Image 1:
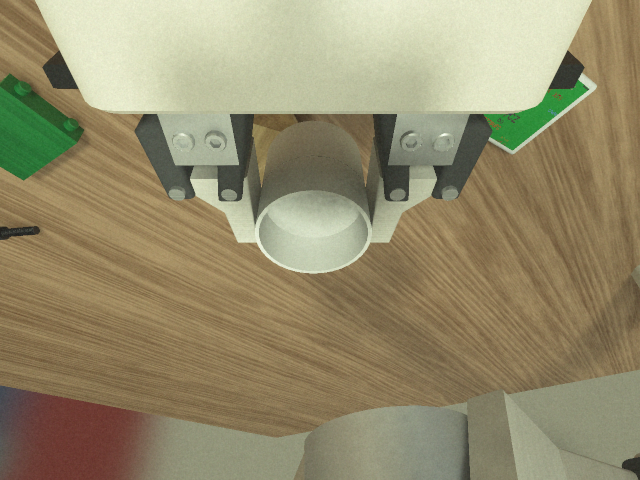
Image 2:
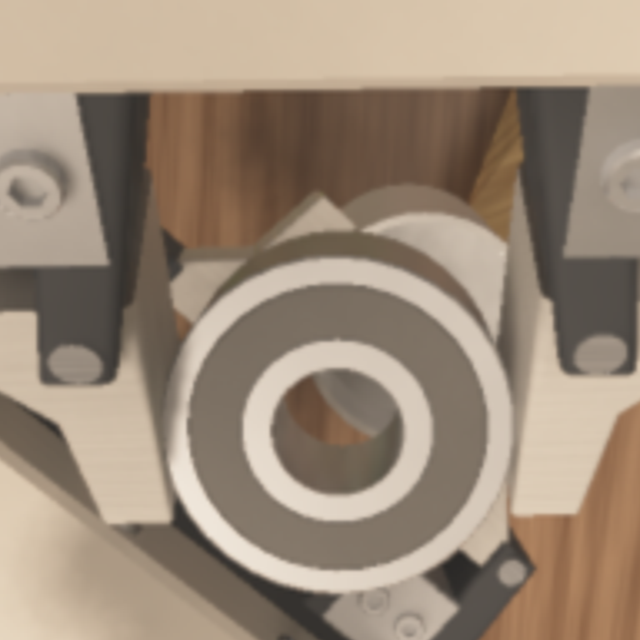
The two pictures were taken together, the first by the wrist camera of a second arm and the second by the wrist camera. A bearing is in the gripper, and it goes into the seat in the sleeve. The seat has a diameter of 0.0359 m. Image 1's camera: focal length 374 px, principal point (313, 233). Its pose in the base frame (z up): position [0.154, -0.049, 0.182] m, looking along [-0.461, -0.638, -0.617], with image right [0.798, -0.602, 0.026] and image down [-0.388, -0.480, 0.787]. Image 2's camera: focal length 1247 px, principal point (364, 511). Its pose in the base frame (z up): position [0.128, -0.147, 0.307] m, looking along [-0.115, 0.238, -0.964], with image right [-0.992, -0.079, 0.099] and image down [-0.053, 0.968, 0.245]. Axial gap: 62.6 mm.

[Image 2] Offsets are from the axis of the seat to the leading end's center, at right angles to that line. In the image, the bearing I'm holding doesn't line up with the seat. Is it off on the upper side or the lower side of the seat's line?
upper
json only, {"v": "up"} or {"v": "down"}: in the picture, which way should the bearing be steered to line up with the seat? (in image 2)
{"v": "down"}
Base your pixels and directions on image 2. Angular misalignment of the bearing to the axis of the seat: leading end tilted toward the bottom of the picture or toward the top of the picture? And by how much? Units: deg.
0 degrees
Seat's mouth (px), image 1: (313, 236)
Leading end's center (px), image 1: (390, 441)
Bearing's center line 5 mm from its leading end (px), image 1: (394, 469)
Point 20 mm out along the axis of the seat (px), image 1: (313, 284)
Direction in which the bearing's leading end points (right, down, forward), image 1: [-0.03, -0.68, 0.73]
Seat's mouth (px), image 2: (422, 334)
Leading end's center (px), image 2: (342, 388)
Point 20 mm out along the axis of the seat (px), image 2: (433, 364)
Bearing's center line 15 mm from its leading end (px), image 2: (338, 427)
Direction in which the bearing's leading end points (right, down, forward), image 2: [0.01, -0.35, 0.94]
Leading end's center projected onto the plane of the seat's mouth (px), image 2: (334, 285)
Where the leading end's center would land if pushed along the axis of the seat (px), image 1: (362, 228)
